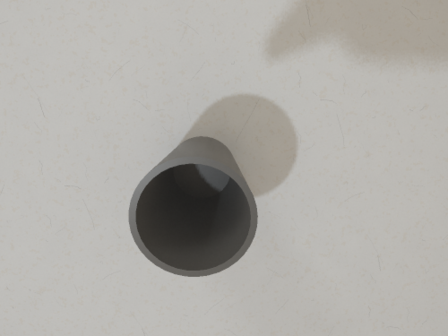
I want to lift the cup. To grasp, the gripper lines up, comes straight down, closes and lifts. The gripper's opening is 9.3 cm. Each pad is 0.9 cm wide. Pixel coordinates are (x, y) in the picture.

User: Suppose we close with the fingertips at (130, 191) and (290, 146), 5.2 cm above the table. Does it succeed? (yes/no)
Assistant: yes
